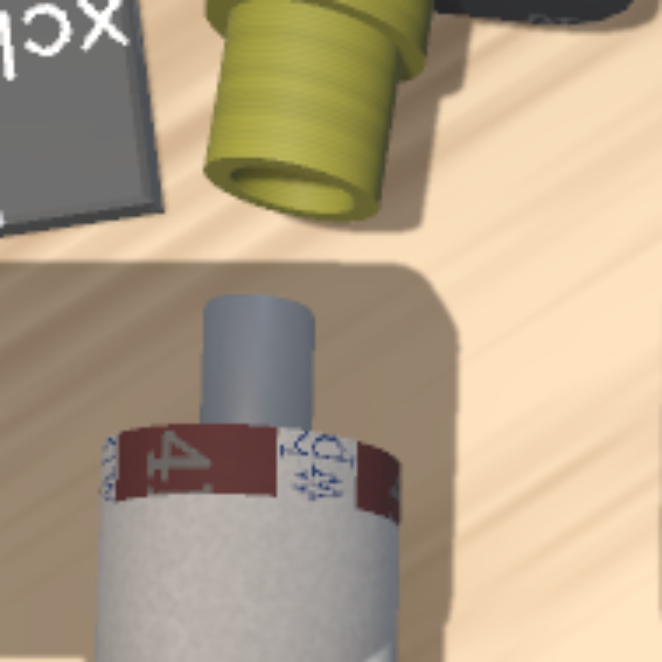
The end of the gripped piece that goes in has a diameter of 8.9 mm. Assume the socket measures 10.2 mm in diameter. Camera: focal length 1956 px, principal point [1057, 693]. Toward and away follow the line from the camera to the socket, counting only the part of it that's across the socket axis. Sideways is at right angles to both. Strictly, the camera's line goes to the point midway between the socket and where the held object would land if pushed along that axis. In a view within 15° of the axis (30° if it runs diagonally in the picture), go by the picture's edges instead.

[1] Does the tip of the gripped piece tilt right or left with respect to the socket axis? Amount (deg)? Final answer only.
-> Left, 6.6 degrees

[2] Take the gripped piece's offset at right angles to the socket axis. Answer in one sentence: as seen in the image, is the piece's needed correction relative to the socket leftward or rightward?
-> Its needed correction is rightward.

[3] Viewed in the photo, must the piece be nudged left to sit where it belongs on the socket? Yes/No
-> No

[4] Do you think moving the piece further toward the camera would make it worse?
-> Yes

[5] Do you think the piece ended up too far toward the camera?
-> Yes

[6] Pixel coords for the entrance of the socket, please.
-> [292, 190]

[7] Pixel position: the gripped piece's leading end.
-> [260, 309]

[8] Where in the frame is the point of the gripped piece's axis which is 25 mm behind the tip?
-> [251, 594]

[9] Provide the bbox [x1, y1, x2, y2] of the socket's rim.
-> [231, 167, 352, 212]

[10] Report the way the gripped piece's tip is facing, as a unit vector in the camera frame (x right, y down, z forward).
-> [-0.02, -0.99, 0.12]

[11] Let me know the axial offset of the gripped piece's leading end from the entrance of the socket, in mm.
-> 11.7 mm

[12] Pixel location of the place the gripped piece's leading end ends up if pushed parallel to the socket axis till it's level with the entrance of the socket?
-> [280, 179]
